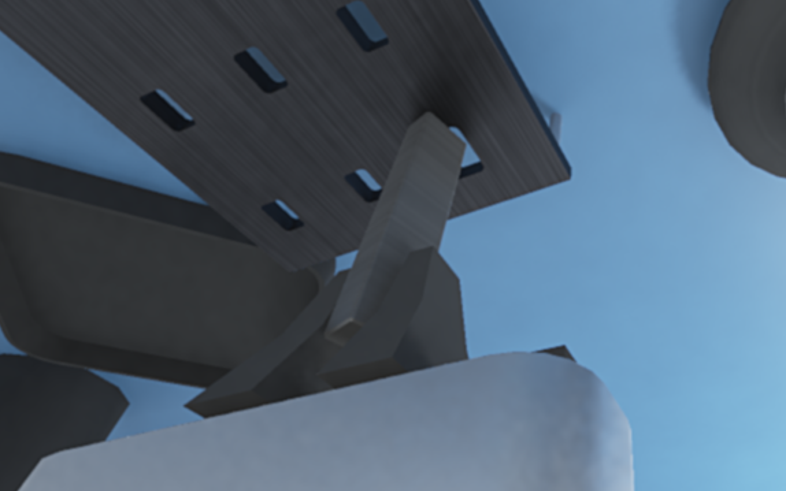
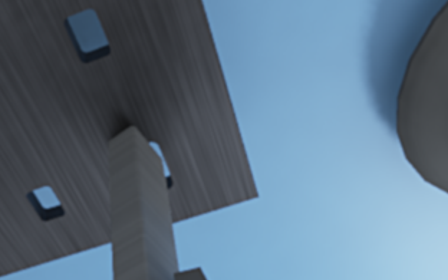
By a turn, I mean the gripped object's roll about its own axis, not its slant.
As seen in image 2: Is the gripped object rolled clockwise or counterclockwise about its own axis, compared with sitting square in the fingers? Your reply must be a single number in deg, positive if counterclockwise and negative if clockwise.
19
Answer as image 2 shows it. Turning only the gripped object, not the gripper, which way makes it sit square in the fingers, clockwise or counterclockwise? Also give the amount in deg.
Clockwise, 19°
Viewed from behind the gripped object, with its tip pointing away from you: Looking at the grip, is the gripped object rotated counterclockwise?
Yes
